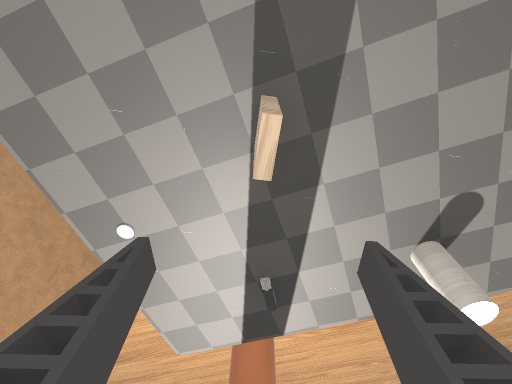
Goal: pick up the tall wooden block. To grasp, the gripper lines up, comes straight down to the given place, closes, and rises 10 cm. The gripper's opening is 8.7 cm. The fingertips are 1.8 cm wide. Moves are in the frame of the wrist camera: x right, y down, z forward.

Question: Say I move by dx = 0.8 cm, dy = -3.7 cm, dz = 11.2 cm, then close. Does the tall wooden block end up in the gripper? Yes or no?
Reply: No

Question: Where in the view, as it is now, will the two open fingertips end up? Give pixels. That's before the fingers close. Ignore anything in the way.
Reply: (214, 179) and (317, 181)
